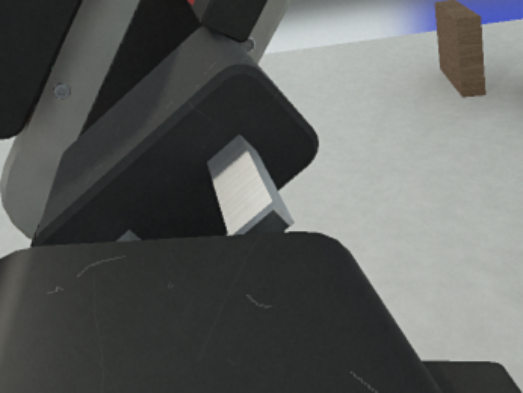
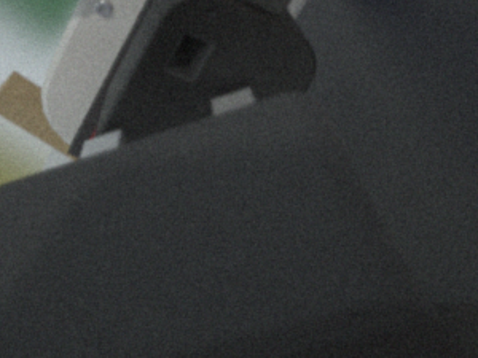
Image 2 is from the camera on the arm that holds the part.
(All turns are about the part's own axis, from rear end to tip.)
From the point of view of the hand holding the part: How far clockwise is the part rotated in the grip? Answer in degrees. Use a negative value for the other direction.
-22.0
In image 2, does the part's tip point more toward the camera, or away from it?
Away
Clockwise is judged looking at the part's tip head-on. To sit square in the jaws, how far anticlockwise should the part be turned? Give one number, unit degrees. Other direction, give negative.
22.0
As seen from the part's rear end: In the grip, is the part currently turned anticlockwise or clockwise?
Anticlockwise
